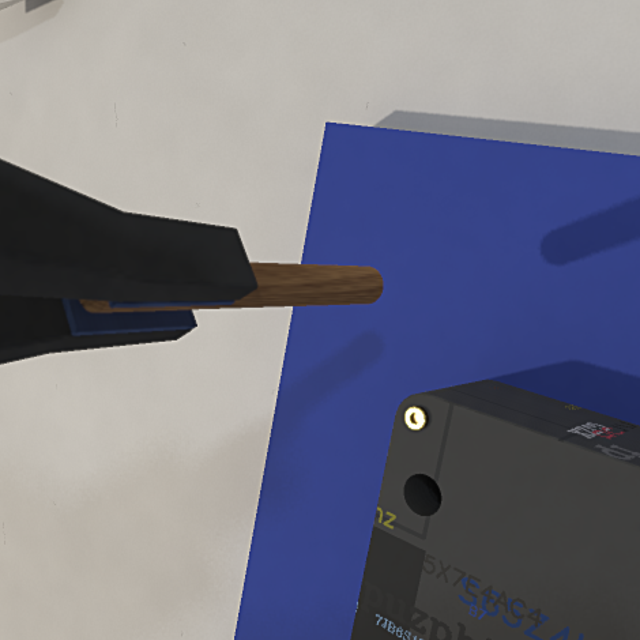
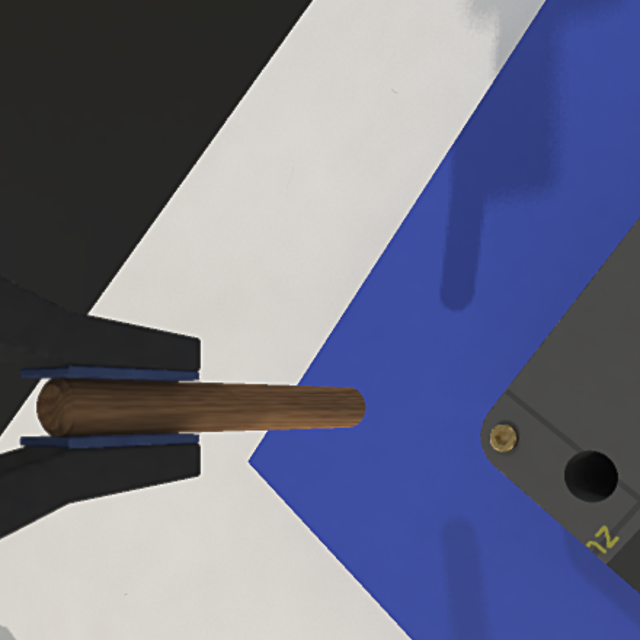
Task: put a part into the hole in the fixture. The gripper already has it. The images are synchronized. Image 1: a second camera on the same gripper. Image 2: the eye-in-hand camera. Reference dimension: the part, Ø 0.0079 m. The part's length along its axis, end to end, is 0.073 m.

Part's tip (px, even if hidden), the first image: (369, 285)
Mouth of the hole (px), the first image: (422, 494)
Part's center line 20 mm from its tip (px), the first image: (312, 285)
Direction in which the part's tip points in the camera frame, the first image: [0.65, 0.00, 0.76]
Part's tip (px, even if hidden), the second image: (350, 407)
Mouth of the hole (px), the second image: (590, 476)
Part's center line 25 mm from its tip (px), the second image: (273, 407)
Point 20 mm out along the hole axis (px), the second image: (547, 484)
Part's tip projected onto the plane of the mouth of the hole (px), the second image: (369, 407)
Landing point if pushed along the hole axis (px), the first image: (386, 285)

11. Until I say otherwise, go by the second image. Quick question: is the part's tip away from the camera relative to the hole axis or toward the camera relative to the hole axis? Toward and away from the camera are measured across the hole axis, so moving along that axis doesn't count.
Away

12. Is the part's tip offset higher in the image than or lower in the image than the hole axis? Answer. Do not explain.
Higher

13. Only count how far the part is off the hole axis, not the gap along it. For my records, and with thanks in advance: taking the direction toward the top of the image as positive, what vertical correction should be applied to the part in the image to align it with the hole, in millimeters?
-15.3 mm
